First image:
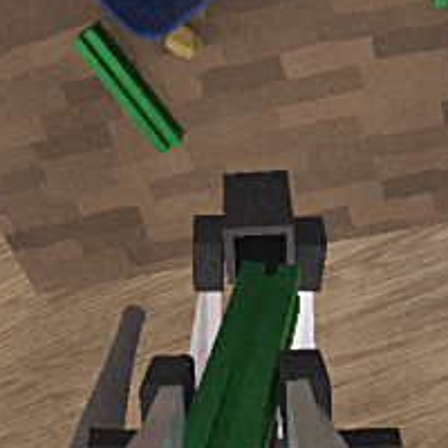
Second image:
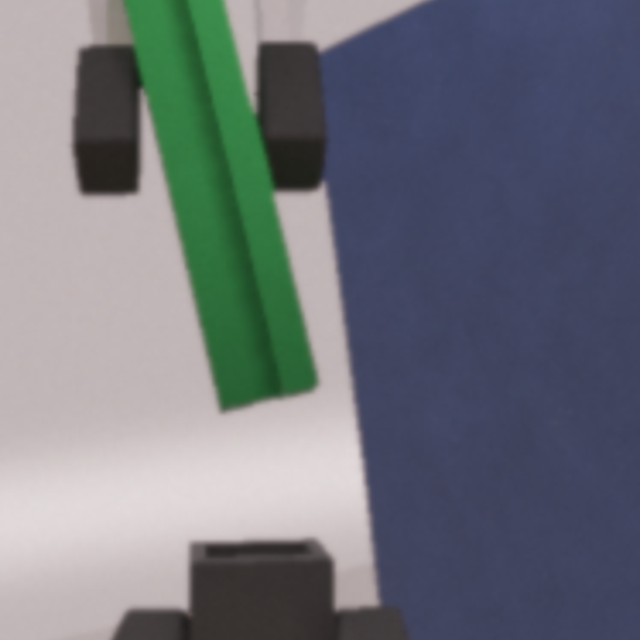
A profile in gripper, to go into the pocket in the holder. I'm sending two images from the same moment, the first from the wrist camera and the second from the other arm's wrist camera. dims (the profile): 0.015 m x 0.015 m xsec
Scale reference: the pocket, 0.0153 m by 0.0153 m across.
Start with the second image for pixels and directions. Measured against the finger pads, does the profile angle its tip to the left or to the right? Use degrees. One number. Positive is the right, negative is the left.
12

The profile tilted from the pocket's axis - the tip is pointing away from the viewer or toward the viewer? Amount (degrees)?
Toward, 5°

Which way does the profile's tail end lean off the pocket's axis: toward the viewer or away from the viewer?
Away

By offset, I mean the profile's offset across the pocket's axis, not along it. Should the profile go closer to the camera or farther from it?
Closer

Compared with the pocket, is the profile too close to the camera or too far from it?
Too far

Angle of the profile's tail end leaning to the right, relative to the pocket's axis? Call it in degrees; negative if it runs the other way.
-12

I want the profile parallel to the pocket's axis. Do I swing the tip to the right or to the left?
Left

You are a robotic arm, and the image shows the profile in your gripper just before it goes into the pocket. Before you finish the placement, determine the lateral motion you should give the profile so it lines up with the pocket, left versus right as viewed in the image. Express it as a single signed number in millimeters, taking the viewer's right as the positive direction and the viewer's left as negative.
-2.1 mm

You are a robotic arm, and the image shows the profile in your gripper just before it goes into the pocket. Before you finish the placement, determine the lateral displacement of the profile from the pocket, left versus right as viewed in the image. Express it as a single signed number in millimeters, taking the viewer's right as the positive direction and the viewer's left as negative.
+2.1 mm
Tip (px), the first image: (271, 287)
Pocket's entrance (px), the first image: (260, 256)
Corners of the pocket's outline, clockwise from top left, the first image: (232, 236), (286, 233), (287, 275), (235, 278)
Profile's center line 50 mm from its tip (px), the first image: (234, 417)
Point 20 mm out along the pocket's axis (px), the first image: (263, 300)
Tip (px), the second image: (268, 400)
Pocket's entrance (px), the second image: (257, 548)
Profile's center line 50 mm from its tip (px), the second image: (194, 92)
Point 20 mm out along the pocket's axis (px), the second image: (254, 412)
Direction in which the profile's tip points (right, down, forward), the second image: [0.23, 0.97, 0.03]
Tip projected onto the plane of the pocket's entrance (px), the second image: (270, 542)
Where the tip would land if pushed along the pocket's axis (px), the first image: (267, 239)

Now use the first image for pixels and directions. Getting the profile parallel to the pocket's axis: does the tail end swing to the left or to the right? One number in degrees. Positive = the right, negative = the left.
12

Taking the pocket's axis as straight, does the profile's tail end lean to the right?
No

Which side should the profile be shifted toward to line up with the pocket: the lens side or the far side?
the far side

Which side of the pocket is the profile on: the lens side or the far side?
the lens side
